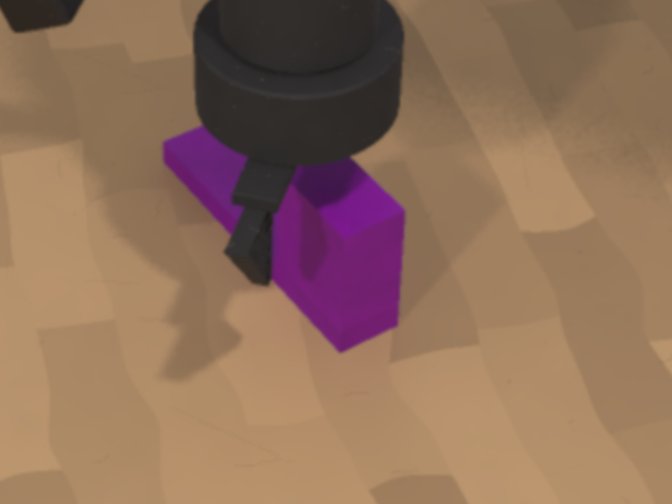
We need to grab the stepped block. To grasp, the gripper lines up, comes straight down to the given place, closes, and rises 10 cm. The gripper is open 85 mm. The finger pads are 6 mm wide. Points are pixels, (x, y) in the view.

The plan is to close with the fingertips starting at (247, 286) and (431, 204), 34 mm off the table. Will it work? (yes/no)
yes
